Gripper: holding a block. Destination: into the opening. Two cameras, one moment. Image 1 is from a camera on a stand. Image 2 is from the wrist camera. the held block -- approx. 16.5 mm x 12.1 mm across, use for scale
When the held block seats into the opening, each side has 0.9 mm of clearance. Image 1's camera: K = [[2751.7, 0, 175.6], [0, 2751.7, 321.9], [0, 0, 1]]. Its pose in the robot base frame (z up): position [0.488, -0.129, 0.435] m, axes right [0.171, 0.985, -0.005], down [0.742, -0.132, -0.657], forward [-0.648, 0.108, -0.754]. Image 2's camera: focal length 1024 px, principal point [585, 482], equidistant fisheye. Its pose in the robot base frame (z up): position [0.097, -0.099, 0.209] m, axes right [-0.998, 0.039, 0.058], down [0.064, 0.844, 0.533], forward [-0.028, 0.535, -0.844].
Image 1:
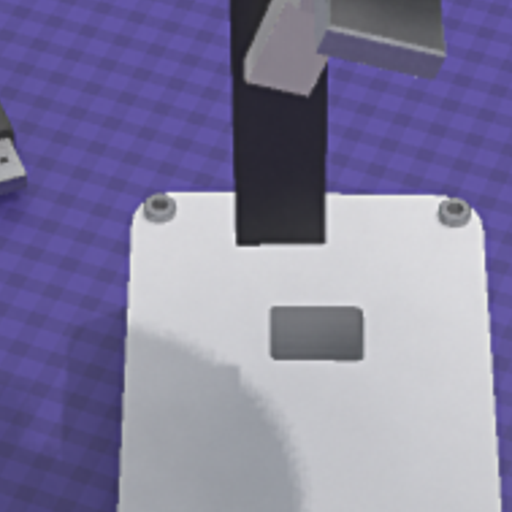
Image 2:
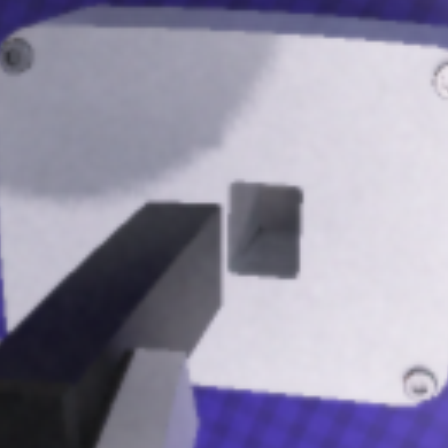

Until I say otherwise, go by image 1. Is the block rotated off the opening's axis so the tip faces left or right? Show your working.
Tip at [280, 225]
30 mm back along its center line: [279, 105]
If it were straight, that would be at [284, 108]
The difference has a component of 5.1 px left
At about 5.71 px/mm, that's 5.1 / 5.71 = 0.9 mm
Its back end leans asin(0.9 / 30) = 2° that way, so its tip points right
Answer: Right
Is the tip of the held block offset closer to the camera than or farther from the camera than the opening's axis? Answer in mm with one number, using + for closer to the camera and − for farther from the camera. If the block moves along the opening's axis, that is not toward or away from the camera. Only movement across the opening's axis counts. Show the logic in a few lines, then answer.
Image 1: tip at [280, 225], opening at [316, 333]
Image 2: tip at [185, 253], opening at [264, 230]
Let g be the gap along the axis, d the offset away from image 1's camera, and s the offset to the right in image 1
s ≈ -7.7 mm
In image 1 it looks 19.4 mm out along the axis: 0.65 g + 0.76 d + 0.01 s = 19.4
In image 2 it looks 9.6 mm out along the axis: 0.38 g - 0.46 d + 0.8 s = 9.6
Solving: g = 35.6 mm, d = -4.8 mm
Answer: 4.8
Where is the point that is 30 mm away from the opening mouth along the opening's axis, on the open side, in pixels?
[321, 227]
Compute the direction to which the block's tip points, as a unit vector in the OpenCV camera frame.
[0.03, 0.68, 0.74]
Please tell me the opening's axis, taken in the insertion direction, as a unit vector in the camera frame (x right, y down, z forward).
[0.01, 0.66, 0.75]
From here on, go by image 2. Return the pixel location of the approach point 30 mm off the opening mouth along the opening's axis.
[222, 290]
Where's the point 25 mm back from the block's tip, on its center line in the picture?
[135, 313]
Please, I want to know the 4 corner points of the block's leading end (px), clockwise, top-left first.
[151, 203], [219, 206], [219, 301], [153, 297]
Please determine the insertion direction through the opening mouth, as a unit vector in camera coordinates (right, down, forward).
[-0.06, -0.53, 0.84]
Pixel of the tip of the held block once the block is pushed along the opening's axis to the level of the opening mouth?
[241, 188]
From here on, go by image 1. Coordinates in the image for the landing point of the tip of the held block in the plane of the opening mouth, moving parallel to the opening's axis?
[276, 350]
